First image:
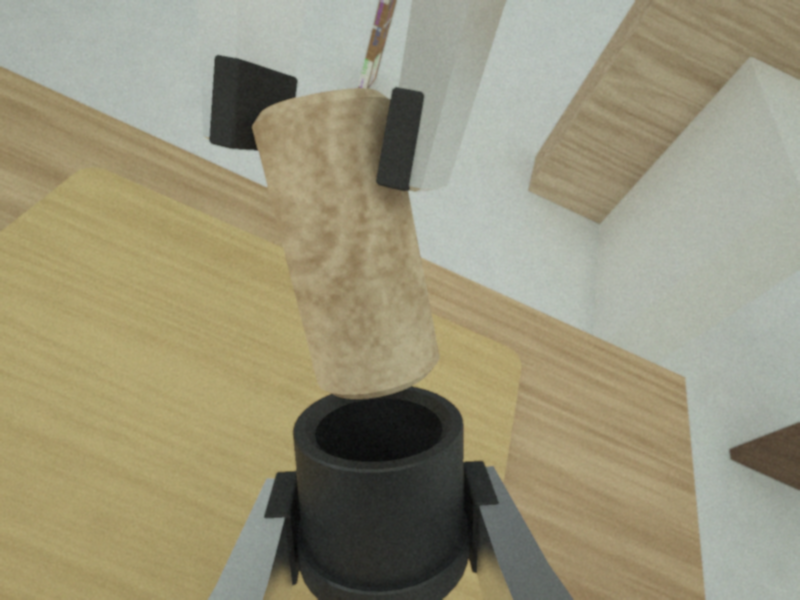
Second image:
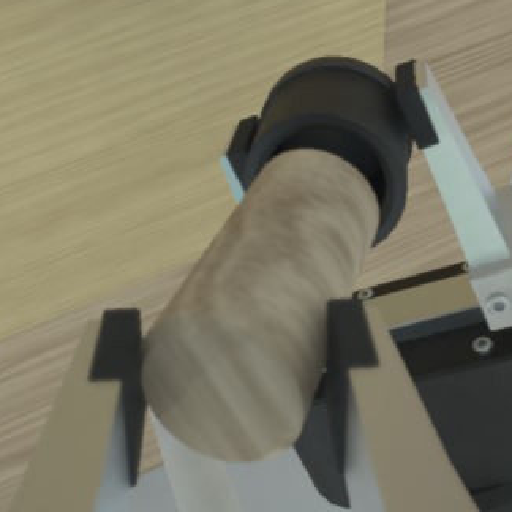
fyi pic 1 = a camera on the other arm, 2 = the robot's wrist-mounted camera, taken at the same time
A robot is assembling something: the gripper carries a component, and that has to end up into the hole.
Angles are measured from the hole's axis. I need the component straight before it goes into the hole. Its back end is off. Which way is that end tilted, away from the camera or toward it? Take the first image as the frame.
Away from the camera.

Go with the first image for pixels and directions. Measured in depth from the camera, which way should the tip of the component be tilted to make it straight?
Away from the camera

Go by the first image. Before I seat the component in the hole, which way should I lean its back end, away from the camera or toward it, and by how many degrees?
Toward the camera, by 2 degrees.

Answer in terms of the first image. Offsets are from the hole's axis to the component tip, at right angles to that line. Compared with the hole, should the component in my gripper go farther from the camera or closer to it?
It should go closer to the camera.

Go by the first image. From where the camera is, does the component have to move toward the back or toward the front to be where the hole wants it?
front

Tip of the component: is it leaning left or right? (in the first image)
Right.

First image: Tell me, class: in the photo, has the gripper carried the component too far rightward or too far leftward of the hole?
It has carried it too far rightward.

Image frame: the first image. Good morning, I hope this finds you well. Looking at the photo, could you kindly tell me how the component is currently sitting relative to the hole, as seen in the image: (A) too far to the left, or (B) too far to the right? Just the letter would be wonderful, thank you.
B

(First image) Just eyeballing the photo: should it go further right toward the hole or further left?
It should go further left.
